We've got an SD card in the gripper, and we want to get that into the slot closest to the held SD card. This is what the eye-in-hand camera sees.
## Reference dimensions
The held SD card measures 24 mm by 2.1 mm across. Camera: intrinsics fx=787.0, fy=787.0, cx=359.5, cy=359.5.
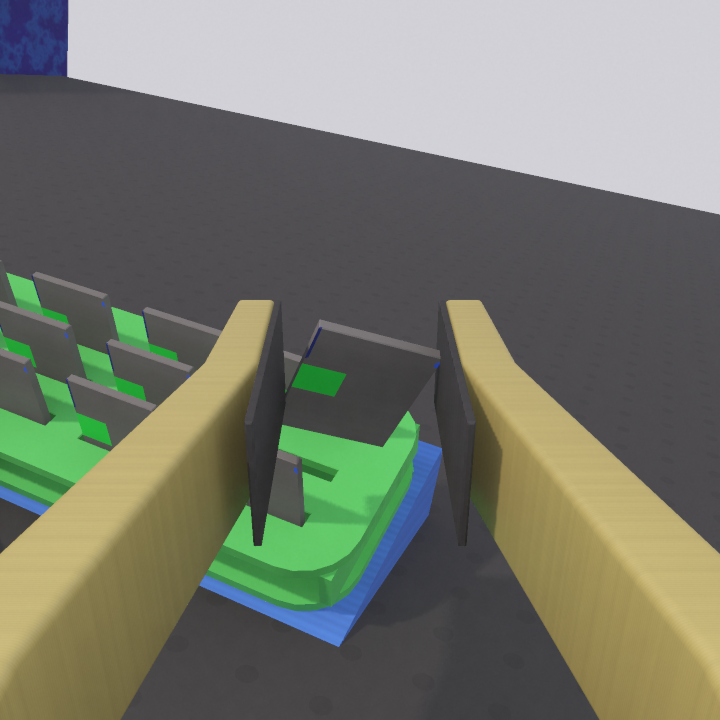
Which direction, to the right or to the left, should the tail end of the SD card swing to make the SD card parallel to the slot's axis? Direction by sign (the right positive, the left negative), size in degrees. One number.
-17.7
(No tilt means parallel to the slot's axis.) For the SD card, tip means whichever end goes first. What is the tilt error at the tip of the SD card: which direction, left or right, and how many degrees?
Left, 17.7°
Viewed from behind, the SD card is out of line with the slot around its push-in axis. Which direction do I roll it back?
Clockwise
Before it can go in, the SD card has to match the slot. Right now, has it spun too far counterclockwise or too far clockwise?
counterclockwise
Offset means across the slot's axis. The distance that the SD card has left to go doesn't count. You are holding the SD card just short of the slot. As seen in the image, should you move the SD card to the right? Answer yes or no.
No
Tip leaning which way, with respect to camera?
Away from the camera.
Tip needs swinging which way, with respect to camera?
Toward the camera.
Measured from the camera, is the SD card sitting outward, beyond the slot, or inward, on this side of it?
Inward
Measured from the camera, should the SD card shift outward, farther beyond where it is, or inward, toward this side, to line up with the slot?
Outward
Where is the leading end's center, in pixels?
(329, 431)
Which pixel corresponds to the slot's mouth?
(286, 457)
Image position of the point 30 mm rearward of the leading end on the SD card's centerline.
(378, 345)
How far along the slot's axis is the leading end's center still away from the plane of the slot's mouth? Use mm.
21.0 mm
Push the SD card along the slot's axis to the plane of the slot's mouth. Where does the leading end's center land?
(330, 495)
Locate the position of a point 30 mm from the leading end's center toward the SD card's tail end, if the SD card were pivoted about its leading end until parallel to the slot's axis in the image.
(327, 320)
